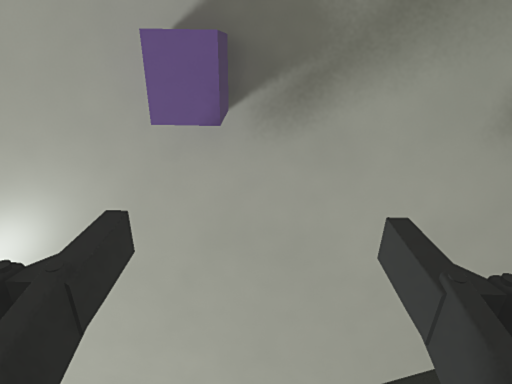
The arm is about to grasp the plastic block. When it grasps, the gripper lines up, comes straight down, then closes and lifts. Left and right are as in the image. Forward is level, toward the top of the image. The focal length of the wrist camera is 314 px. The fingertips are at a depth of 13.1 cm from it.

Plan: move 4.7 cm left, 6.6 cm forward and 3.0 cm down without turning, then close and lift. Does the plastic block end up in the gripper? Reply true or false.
true

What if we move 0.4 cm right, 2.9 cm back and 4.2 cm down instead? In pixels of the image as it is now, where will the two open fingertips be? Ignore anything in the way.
(173, 236) and (354, 240)

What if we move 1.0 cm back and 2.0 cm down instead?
(150, 228) and (363, 233)

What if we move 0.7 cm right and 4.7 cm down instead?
(175, 186) and (363, 191)

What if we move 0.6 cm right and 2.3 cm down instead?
(161, 206) and (376, 212)

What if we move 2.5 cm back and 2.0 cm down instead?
(154, 253) and (359, 258)

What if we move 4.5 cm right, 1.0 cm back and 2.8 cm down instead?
(243, 220) and (447, 225)

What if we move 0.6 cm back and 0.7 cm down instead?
(139, 235) and (373, 241)
